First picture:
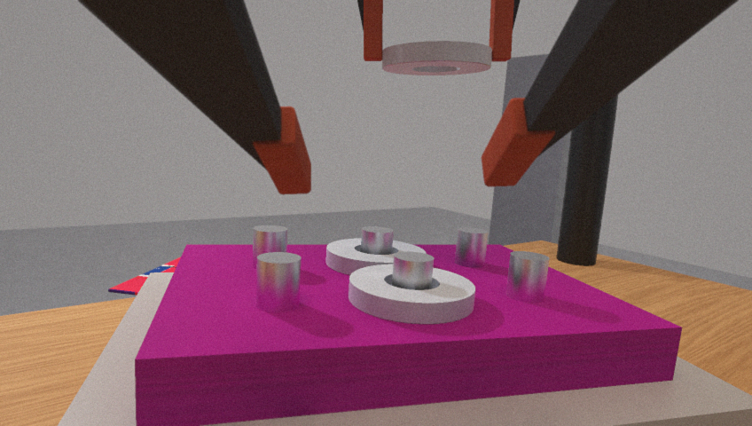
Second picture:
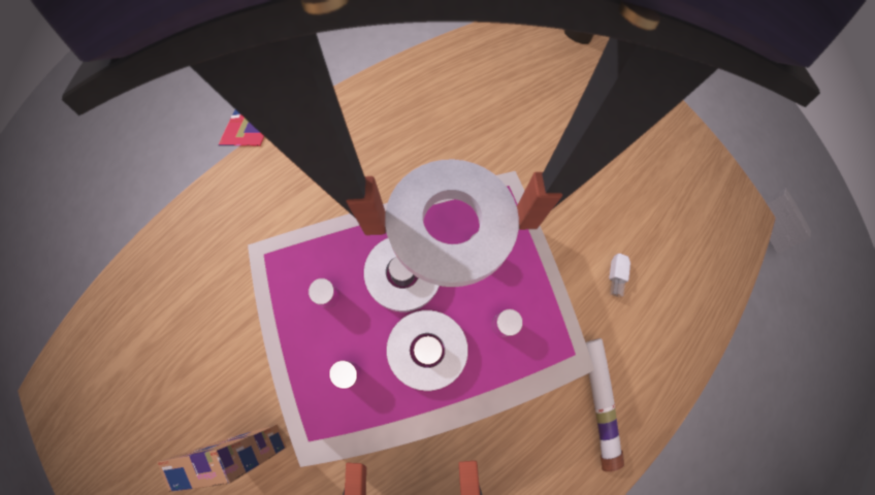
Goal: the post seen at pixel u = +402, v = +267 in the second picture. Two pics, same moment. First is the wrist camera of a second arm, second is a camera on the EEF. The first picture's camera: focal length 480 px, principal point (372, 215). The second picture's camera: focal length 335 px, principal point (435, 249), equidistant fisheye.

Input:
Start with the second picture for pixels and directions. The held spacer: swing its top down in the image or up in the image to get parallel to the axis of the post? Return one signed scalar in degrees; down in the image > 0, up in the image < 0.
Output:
0

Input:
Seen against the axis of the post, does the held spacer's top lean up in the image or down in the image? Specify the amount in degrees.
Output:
0 degrees

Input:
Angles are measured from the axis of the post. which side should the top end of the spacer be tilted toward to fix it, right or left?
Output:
right

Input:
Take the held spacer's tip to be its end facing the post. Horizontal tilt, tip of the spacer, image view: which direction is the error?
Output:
Right

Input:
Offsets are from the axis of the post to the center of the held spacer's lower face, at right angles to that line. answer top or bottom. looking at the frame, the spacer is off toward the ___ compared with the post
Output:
bottom

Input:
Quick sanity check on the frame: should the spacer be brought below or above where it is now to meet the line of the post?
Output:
Above
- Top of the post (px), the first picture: (377, 229)
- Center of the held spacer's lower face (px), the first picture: (435, 69)
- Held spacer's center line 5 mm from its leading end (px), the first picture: (436, 56)
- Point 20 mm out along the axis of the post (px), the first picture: (380, 183)
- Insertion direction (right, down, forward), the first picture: [-0.06, 0.98, 0.17]
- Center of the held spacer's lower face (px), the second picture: (451, 224)
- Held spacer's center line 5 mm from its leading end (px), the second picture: (452, 218)
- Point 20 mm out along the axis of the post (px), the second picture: (400, 256)
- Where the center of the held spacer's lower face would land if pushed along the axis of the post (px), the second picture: (438, 273)
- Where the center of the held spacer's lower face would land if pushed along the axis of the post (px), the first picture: (422, 233)
